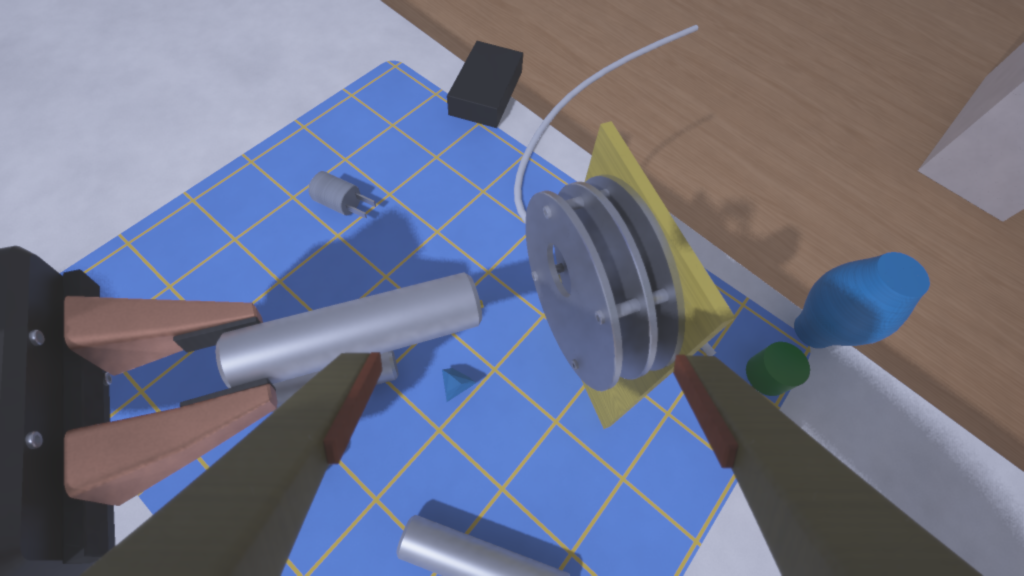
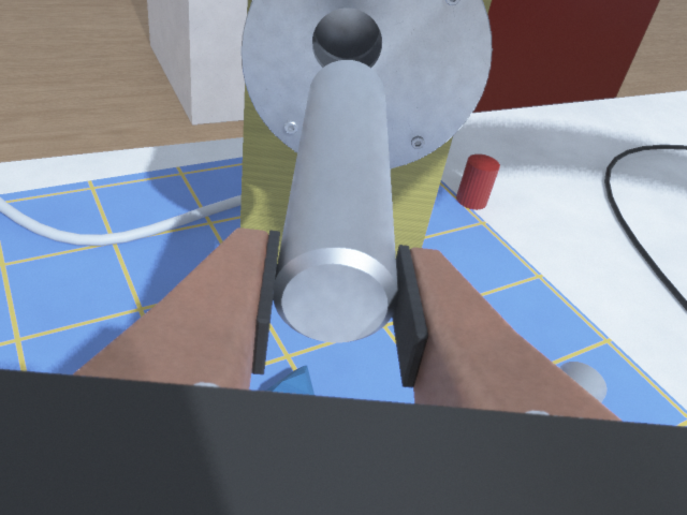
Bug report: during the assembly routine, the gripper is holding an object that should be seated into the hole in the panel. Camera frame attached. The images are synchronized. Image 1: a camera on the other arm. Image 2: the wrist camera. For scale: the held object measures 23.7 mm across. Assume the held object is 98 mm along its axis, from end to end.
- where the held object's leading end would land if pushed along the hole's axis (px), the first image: [558, 271]
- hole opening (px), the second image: [347, 44]
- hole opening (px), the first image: [558, 270]
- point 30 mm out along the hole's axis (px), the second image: [347, 79]
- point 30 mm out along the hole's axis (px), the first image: [494, 290]
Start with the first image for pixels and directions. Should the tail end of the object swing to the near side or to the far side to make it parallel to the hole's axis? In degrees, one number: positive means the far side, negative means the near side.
+1
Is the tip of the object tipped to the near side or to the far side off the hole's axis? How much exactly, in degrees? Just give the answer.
far side, 1 deg
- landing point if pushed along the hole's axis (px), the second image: [346, 47]
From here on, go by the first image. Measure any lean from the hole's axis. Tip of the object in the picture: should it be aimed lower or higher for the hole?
higher
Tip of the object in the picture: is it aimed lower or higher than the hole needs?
lower
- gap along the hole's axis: 3.9 cm
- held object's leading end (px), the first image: [475, 298]
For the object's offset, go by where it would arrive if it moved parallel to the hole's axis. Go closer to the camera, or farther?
Closer.
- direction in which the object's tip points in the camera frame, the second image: [0.02, -0.61, 0.79]
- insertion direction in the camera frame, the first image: [0.93, -0.30, 0.21]
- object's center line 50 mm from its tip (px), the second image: [342, 175]
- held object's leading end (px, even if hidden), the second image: [347, 95]
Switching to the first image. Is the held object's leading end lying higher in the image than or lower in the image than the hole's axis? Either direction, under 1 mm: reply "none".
none
